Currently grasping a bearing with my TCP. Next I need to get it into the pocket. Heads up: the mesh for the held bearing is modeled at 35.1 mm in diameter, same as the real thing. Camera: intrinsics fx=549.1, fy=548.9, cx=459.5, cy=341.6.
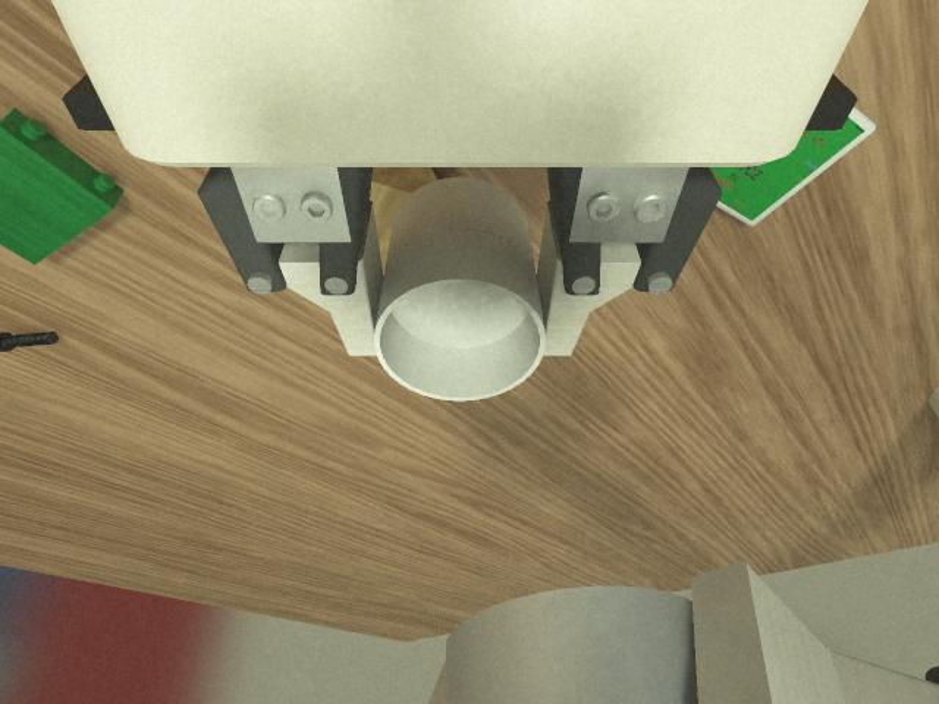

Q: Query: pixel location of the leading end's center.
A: [575, 641]
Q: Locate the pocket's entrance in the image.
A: [459, 346]
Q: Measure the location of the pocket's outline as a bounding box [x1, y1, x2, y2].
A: [379, 284, 539, 397]
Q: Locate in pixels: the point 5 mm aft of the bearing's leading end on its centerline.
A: [582, 683]
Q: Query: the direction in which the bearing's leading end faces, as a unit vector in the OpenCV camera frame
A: [-0.03, -0.68, 0.73]
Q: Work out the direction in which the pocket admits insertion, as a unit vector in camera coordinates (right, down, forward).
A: [0.00, -0.70, 0.71]
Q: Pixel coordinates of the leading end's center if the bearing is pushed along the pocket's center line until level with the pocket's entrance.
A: [532, 326]
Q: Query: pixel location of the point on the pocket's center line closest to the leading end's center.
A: [459, 655]
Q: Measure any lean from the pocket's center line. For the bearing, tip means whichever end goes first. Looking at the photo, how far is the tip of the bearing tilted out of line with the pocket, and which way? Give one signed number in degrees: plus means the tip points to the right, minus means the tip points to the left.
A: -2°
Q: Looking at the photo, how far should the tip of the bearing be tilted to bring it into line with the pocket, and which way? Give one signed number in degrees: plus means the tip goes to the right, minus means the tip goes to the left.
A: 2°
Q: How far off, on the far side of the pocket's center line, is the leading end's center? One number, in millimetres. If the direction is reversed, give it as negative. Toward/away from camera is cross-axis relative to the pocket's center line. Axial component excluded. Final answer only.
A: -4.8
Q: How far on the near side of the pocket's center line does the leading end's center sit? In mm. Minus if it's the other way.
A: 4.8
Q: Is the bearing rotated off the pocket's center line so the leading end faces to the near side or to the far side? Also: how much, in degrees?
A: Far side, 1°
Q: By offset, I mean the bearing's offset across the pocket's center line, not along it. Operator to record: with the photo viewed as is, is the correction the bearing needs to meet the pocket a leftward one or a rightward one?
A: Leftward
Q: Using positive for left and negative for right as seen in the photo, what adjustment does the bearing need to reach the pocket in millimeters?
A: +16.3 mm
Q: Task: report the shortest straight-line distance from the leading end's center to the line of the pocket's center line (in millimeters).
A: 16.9 mm
